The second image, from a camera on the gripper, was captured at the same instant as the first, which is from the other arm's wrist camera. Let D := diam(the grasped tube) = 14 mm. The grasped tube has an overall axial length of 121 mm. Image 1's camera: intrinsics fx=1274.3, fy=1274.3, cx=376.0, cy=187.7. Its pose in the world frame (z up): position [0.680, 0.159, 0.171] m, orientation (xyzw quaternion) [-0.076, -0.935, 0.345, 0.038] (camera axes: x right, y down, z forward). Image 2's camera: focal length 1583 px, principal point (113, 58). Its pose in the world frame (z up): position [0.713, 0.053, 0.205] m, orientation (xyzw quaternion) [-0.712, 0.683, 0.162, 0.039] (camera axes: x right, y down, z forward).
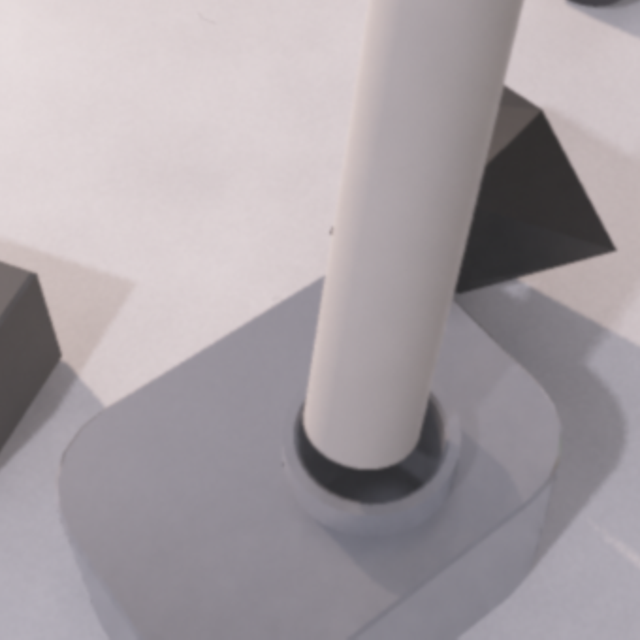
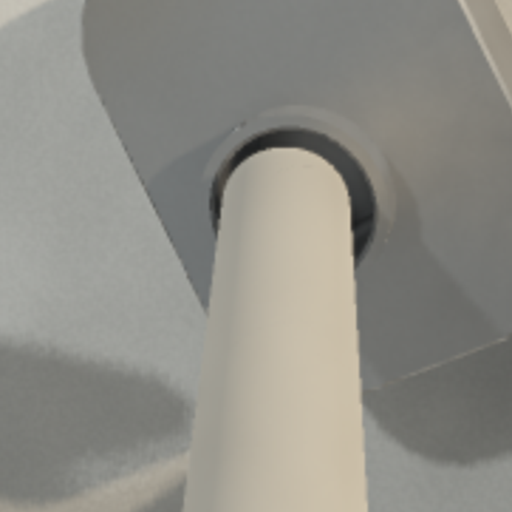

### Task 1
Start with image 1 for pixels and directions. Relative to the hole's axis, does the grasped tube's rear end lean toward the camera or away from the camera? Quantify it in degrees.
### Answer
Away, 11.3 deg
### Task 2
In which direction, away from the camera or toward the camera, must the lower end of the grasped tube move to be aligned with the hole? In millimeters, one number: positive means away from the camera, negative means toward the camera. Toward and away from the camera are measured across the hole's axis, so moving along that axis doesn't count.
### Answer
0.4
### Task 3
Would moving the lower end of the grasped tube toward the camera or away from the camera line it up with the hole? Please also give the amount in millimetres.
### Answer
Away, 0.4 mm
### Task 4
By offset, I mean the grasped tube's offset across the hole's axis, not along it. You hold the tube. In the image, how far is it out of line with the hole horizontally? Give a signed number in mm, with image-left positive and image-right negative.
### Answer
+1.2 mm
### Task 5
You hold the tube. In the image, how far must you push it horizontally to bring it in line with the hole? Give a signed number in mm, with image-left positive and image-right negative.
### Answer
-1.2 mm
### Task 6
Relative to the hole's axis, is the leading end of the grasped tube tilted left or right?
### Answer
Left
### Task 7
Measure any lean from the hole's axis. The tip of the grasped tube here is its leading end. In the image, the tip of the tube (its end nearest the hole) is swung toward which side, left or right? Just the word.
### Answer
left
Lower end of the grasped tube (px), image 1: (362, 422)
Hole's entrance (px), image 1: (371, 433)
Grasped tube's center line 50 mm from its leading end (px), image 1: (431, 73)
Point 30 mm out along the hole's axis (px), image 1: (375, 287)
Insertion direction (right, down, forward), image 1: [-0.02, 0.65, 0.76]
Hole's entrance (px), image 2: (292, 210)
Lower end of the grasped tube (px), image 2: (285, 206)
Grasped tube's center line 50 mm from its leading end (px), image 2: (276, 462)
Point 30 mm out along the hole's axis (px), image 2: (235, 291)
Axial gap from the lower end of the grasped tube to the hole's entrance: 3.2 mm
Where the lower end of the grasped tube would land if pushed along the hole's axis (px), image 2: (290, 199)
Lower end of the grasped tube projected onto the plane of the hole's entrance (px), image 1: (361, 435)
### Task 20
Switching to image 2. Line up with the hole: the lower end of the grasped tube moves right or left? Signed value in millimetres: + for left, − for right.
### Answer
-0.2
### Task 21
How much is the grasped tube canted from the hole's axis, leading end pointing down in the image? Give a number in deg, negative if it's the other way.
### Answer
-8.9
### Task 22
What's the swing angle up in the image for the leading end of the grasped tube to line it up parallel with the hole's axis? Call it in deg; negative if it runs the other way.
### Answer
-8.9
